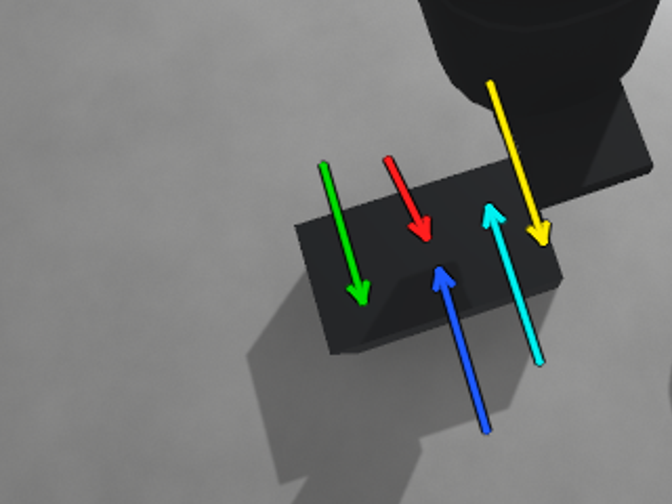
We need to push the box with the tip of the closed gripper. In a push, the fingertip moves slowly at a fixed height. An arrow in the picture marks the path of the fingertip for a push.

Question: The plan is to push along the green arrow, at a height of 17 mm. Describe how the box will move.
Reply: It slides, and turns counterclockwise by about 40° (seen from above).
